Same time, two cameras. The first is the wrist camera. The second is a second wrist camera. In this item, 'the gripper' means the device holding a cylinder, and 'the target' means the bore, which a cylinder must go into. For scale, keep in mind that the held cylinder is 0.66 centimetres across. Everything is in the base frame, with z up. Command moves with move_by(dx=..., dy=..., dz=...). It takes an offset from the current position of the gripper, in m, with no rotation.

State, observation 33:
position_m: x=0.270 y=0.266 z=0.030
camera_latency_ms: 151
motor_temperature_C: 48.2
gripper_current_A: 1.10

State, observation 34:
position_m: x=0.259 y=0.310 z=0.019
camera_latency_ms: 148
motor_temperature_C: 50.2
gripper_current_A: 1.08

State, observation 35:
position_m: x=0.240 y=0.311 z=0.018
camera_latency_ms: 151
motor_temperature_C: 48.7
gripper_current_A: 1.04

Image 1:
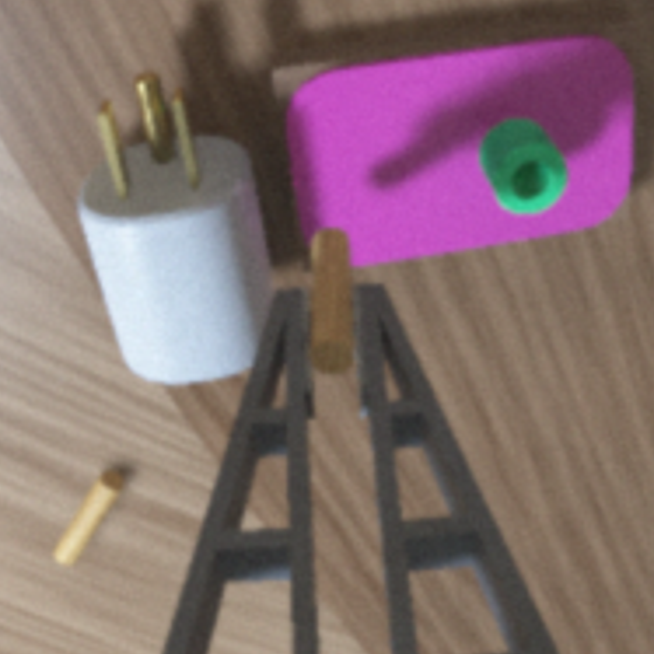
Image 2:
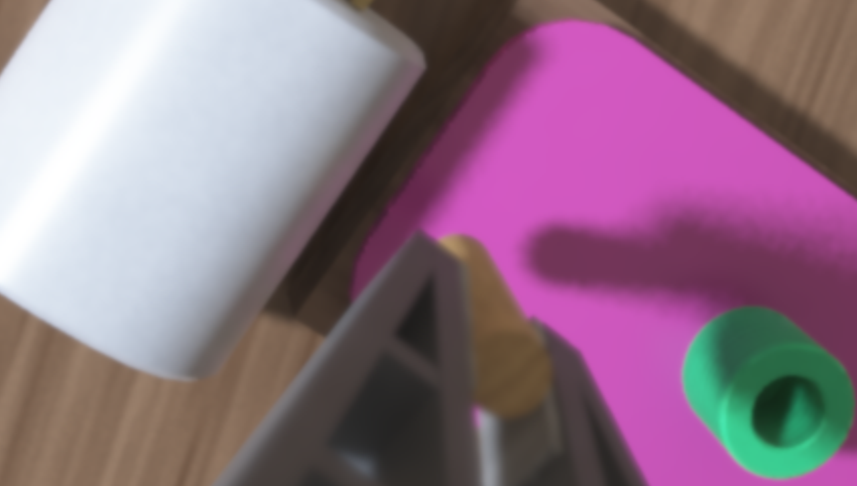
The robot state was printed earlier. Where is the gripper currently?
x=0.240 y=0.311 z=0.018
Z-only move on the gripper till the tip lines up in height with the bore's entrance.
move_by(dx=0.000, dy=0.000, dz=0.000)
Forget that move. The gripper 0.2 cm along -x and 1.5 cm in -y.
move_by(dx=-0.002, dy=-0.015, dz=0.000)
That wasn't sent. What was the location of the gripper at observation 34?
x=0.259 y=0.310 z=0.019
